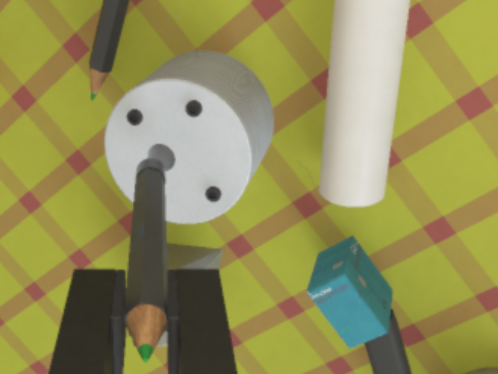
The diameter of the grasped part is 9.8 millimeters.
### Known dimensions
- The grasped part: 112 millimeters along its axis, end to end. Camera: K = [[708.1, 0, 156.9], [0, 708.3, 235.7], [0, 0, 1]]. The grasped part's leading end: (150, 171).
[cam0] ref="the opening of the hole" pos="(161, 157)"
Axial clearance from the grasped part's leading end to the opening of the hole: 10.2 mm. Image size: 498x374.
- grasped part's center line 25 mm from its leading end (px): (149, 197)
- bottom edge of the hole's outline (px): (161, 171)
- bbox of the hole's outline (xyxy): [147, 143, 175, 171]
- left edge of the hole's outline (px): (147, 155)
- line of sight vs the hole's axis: 30°
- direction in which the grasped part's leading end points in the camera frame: [0.00, -0.40, 0.92]
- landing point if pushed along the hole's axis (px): (160, 159)
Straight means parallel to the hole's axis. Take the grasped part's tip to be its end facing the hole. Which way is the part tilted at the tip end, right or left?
Left
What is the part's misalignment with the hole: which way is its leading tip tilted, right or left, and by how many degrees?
Left, 19 degrees
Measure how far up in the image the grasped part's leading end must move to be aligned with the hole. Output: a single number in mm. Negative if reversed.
0.8
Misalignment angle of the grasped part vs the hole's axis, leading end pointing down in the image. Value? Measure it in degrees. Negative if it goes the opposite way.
6
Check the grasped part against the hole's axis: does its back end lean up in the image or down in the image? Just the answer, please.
up
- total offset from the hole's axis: 0.8 mm
